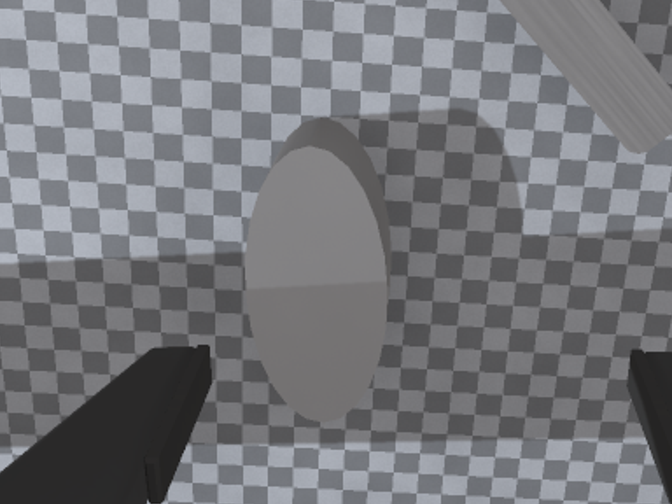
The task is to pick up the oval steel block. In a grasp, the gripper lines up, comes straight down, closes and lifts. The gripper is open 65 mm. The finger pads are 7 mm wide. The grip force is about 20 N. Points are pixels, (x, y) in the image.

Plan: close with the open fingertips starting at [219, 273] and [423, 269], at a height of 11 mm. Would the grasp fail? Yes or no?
No
